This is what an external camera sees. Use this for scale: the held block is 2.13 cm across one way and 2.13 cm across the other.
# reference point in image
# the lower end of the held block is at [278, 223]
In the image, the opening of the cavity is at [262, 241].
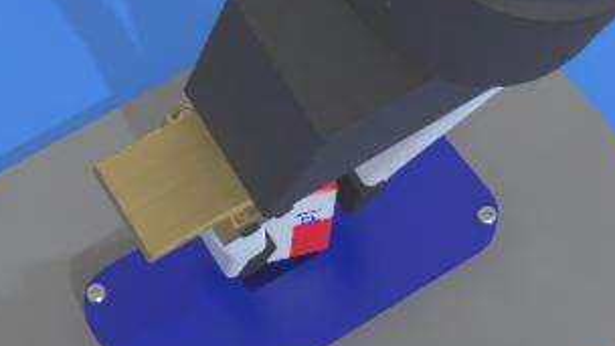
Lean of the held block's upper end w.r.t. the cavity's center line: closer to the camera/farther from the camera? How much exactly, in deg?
farther, 2°

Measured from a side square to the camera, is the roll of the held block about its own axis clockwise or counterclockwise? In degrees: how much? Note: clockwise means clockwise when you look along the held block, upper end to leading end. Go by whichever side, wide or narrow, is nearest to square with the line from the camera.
counterclockwise, 22°

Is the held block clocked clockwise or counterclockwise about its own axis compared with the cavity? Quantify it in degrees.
clockwise, 18°

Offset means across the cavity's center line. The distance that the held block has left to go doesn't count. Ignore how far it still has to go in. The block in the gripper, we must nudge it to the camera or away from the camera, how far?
To the camera, 2.9 mm.

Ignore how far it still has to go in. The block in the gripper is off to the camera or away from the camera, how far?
Away from the camera, 2.9 mm.

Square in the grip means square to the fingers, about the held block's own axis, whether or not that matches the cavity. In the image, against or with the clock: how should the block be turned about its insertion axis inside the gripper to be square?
against the clock

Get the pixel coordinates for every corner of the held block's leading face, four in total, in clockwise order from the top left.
[232, 200], [304, 184], [325, 247], [252, 264]

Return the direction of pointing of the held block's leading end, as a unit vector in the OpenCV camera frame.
[-0.08, 0.53, 0.84]

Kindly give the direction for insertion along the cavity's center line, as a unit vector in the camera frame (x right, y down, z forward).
[-0.04, 0.51, 0.86]

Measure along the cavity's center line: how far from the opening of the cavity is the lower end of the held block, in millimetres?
4.7 mm

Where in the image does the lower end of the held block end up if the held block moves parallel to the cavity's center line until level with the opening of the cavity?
[278, 232]

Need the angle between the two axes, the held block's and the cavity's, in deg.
3°
